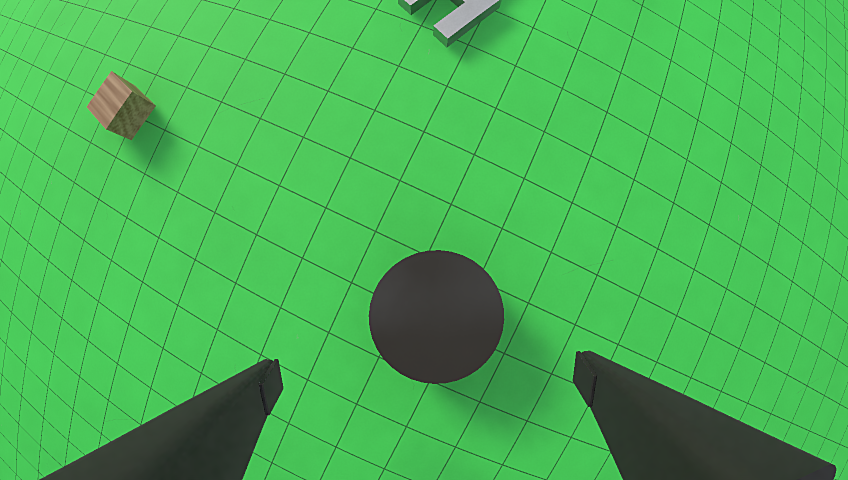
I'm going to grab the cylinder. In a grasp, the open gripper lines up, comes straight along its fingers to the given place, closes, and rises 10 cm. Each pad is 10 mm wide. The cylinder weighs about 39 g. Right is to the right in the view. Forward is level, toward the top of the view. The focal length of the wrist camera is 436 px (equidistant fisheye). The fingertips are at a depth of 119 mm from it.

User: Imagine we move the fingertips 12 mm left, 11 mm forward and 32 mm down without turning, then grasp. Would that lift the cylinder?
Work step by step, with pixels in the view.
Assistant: Open fingertips: [278, 321] and [514, 317]
Their height above the table: 14 mm
Way in: clear.
The fingers overlap it by 16 mm from their tips.
Width at the pads: 43 mm
Once gripped, the pads press on it head-on.
Weight: about 39 g
Center of mass: [435, 313]
The pads can hold that.
Answer: Yes

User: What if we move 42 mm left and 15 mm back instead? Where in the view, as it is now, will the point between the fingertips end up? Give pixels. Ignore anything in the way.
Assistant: [286, 417]

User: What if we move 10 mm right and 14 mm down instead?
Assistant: [459, 363]

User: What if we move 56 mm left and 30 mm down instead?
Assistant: [274, 348]

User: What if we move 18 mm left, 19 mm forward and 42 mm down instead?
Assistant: [379, 296]
